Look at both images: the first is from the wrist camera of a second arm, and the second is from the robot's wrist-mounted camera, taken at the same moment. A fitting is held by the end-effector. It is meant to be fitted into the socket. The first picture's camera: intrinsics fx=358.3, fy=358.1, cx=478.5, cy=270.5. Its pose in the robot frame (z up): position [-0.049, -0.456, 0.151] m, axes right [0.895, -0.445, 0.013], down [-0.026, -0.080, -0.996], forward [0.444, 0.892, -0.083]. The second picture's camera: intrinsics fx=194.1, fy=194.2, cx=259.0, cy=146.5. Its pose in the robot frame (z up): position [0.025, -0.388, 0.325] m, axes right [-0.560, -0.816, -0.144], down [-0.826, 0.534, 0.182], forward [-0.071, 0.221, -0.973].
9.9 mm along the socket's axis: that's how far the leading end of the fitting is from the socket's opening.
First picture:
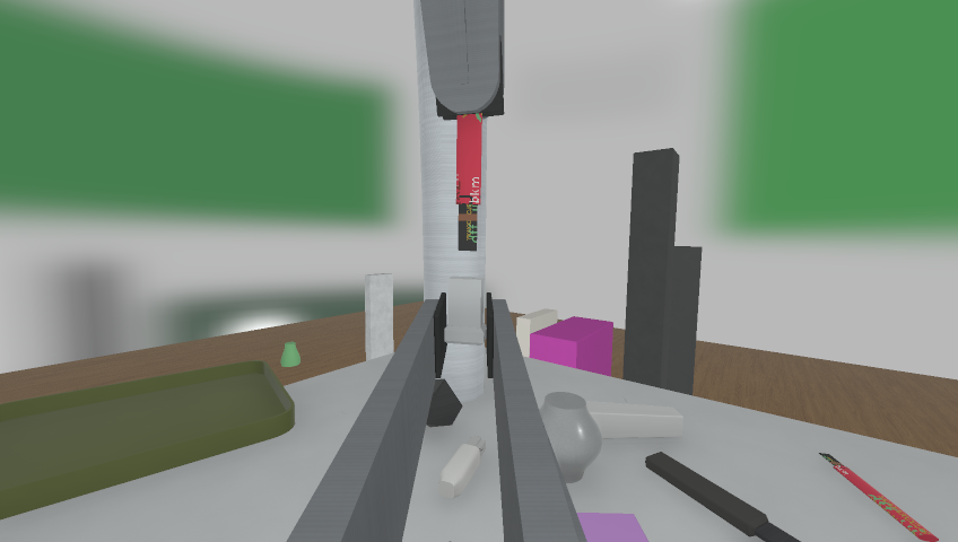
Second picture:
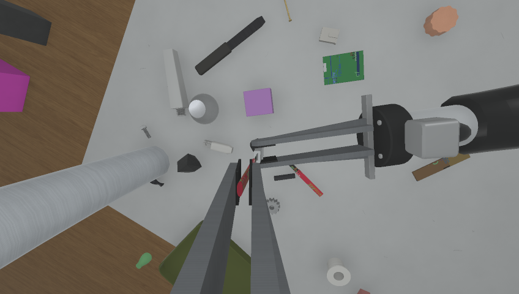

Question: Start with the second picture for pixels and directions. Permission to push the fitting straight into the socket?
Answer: Yes. It's lined up and straight, so guide it straight in.
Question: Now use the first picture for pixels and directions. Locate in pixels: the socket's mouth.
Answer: [466, 277]
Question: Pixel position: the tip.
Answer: [467, 250]
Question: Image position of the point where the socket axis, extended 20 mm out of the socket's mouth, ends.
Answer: [466, 222]
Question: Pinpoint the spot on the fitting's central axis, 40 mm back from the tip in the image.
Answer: [469, 135]
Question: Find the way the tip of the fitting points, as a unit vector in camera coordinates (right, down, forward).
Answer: [-0.02, 0.99, 0.13]
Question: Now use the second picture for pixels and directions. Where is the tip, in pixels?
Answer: [255, 158]
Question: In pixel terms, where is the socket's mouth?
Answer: [257, 156]
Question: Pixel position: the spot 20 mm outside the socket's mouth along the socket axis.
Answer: [254, 161]
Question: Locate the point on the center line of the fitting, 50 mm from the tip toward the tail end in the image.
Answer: [247, 175]
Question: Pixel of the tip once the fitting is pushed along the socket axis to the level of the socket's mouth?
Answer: [256, 156]
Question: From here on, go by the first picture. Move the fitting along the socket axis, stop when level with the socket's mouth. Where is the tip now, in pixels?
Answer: [467, 277]
